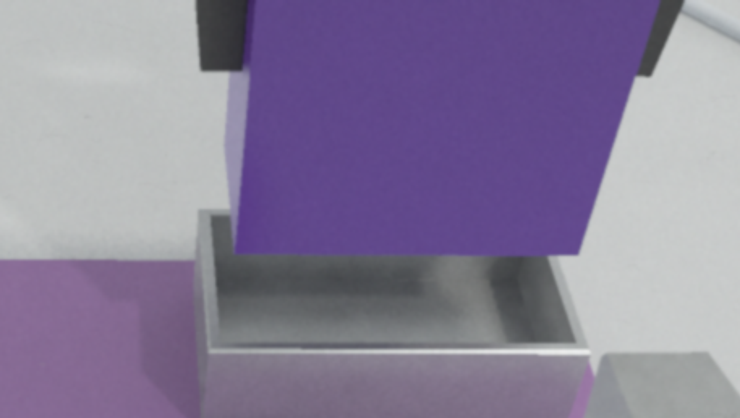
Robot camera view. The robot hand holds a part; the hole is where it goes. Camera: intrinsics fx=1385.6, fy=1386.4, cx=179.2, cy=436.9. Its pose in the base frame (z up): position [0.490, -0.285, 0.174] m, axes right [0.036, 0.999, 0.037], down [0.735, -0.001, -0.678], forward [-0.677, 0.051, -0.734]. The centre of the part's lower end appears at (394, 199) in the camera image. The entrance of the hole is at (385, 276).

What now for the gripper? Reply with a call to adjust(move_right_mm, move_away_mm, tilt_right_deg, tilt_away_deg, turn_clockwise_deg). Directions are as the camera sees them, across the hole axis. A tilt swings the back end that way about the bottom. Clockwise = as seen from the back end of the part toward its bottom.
adjust(0.9, -0.1, 0, 0, 0)
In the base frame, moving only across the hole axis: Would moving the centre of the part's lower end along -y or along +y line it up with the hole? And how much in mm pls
0.9 mm +y
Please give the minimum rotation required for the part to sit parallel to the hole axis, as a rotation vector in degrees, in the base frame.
[0, 0, 0]
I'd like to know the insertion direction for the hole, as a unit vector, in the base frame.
[0.00, 0.00, -1.00]
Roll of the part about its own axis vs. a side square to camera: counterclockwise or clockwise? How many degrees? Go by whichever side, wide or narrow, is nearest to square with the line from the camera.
14° counterclockwise
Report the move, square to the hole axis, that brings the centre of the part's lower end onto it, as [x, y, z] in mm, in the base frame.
[0.3, 0.9, 0.0]
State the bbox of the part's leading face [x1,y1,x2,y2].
[223, 146, 578, 256]
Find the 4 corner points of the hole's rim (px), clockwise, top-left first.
(209, 214), (534, 217), (576, 343), (220, 342)
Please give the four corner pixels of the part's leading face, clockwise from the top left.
(223, 146), (540, 149), (578, 256), (234, 254)
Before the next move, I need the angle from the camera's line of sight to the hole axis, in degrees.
50
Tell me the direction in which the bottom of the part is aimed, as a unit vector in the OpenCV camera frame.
[-0.04, 0.68, 0.73]
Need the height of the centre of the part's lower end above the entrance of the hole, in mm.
15.8
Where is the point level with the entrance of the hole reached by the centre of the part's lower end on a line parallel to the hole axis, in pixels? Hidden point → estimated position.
(380, 275)
